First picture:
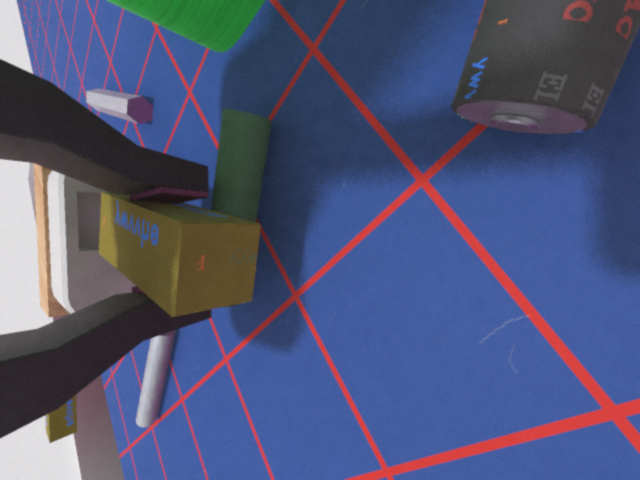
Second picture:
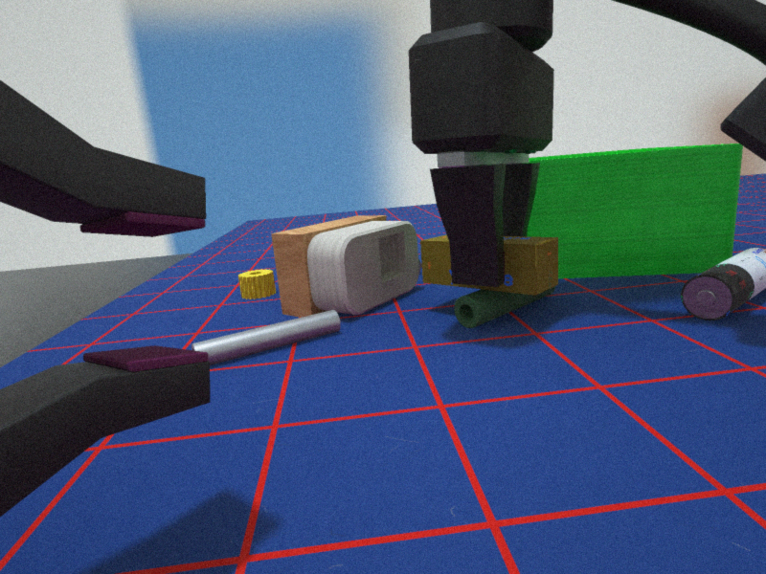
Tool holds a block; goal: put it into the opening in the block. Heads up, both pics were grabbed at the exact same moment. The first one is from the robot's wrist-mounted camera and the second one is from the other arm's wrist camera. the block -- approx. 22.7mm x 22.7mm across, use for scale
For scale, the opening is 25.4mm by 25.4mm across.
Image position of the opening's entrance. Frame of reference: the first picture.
[112, 221]
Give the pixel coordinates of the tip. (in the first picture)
[134, 223]
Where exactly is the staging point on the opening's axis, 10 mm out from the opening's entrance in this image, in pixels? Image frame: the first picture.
[120, 222]
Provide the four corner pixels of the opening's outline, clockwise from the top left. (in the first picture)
[76, 191], [143, 195], [143, 247], [78, 251]
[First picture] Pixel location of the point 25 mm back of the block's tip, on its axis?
[159, 236]
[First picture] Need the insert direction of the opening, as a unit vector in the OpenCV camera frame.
[-0.76, -0.08, 0.64]
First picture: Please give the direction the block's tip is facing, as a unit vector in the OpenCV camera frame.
[-0.74, -0.20, 0.64]
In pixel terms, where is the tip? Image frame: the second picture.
[434, 258]
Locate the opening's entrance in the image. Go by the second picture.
[393, 256]
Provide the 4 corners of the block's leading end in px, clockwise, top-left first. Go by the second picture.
[420, 241], [445, 235], [447, 274], [422, 281]
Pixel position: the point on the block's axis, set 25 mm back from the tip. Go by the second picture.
[473, 260]
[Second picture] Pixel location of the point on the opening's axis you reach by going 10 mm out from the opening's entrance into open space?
[407, 257]
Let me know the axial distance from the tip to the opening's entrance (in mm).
27.3
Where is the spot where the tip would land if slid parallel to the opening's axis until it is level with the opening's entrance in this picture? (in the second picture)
[393, 256]
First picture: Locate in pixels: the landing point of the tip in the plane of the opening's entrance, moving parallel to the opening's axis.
[112, 221]
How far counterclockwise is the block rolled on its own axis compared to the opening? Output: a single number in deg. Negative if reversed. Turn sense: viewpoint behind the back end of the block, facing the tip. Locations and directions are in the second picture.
-1.6
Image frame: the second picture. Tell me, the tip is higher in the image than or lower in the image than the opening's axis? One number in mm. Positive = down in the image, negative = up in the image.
-0.3
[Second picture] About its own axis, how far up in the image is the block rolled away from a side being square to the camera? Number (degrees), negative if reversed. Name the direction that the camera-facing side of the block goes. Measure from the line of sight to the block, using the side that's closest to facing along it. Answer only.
-11.9
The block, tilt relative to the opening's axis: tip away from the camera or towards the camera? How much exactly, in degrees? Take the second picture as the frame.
7.2 degrees away
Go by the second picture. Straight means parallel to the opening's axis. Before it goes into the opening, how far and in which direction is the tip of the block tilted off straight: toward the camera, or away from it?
7.2° away from the camera
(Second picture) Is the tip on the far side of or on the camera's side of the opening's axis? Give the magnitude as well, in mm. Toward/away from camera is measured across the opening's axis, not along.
0.1 mm to the far side
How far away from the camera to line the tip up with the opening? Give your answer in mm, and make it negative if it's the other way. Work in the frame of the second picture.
-0.1
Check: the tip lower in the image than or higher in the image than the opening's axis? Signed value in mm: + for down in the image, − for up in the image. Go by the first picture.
-0.1
